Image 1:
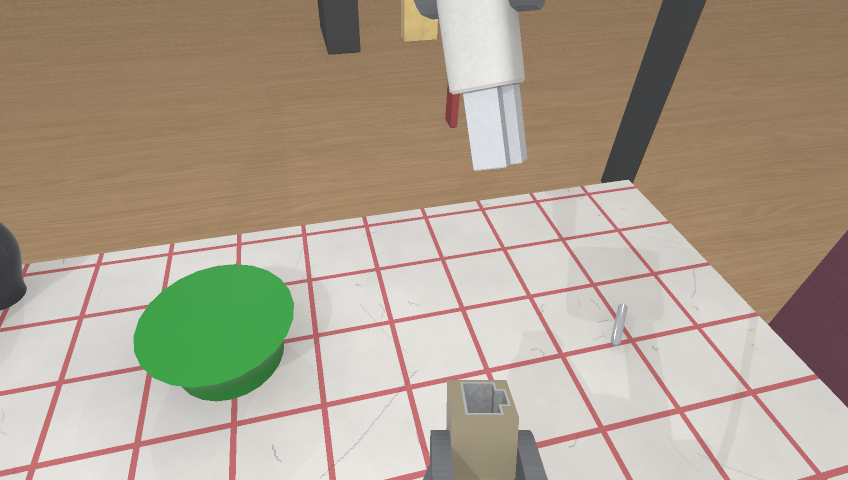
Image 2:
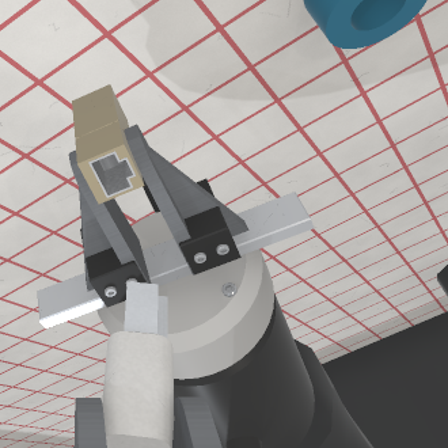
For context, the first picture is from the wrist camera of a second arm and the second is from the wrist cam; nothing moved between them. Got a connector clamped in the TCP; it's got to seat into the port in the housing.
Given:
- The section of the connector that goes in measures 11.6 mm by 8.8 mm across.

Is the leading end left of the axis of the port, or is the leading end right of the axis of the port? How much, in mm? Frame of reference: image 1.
Right, 1.6 mm
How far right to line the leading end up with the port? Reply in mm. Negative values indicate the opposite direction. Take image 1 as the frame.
-1.6
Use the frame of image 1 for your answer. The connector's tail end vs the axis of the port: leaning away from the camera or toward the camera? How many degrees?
Toward, 2 deg
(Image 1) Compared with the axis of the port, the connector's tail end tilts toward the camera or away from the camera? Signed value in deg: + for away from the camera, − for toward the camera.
-2
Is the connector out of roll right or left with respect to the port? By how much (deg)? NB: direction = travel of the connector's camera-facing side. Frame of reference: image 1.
Left, 25 deg
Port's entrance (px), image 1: (480, 397)
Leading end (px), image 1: (497, 164)
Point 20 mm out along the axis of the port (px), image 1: (483, 319)
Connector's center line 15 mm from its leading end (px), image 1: (488, 88)
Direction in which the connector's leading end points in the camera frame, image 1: [0.17, 0.95, 0.26]
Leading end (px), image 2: (141, 301)
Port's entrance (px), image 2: (111, 174)
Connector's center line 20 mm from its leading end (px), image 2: (138, 376)
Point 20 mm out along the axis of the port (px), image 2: (117, 212)
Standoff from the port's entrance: 54.8 mm
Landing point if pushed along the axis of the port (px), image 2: (117, 176)
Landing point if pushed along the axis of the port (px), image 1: (487, 401)
